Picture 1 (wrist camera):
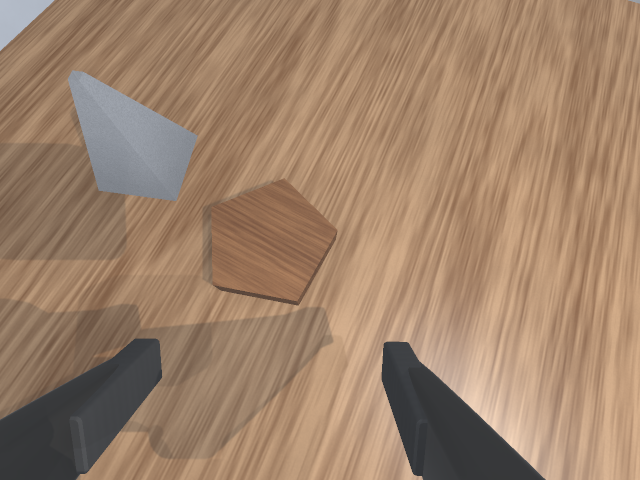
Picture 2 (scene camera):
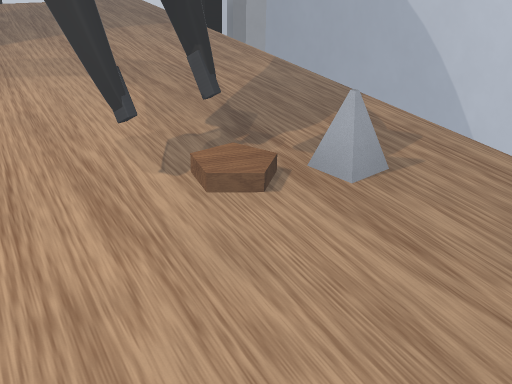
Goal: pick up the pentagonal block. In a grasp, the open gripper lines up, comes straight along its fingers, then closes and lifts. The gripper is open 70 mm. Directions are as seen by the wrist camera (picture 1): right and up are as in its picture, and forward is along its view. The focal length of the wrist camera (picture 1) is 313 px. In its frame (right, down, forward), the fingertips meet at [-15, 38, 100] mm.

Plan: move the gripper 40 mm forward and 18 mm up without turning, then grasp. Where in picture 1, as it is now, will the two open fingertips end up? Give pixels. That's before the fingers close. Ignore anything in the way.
[206, 284] and [363, 286]

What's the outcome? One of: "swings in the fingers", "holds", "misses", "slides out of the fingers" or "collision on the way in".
holds

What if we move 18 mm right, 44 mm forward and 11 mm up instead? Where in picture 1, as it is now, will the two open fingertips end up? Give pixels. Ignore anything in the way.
[250, 297] and [403, 299]

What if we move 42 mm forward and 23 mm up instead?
[209, 272] and [363, 275]

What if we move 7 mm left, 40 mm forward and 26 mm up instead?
[190, 265] and [348, 268]

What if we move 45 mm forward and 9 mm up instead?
[211, 302] and [362, 304]

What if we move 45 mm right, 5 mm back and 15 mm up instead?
[303, 314] and [532, 317]

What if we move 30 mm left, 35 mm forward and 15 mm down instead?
[131, 363] and [295, 365]
